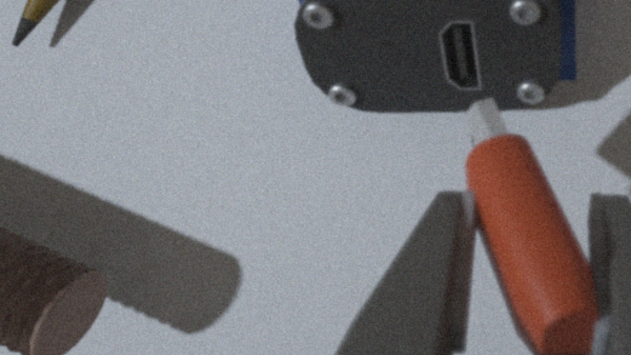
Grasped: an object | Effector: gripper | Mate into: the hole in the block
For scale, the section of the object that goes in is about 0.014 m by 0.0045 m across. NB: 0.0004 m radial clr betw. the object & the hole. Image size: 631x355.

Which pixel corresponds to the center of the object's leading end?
[479, 132]

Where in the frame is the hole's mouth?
[460, 56]

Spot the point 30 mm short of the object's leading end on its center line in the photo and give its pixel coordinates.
[548, 291]

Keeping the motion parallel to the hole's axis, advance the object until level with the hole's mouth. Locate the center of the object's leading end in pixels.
[487, 66]

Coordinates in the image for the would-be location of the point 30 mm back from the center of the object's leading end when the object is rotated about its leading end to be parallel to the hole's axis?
[458, 306]

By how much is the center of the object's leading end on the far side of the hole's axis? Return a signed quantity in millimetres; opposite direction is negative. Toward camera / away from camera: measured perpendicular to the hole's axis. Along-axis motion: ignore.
1.2

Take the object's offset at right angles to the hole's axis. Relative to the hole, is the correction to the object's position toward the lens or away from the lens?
Toward the lens

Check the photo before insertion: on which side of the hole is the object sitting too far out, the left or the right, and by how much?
The right, 4.9 mm

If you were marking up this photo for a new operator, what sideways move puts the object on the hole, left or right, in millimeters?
Left, 4.9 mm

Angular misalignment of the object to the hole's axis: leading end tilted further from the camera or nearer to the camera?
Further

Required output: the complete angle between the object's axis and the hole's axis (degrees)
22°

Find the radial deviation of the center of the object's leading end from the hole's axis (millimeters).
5.1 mm
